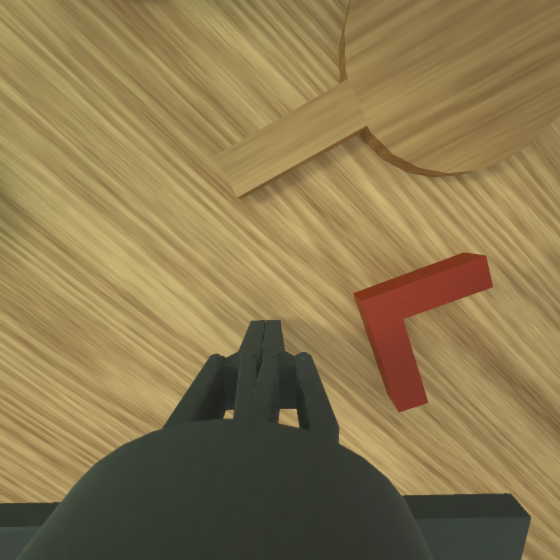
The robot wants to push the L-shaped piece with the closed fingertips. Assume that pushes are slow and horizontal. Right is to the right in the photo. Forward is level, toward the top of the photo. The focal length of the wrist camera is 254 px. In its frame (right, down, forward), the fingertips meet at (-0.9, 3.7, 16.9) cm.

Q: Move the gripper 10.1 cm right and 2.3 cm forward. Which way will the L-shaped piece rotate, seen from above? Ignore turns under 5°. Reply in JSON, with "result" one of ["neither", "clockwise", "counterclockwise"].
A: {"result": "clockwise"}
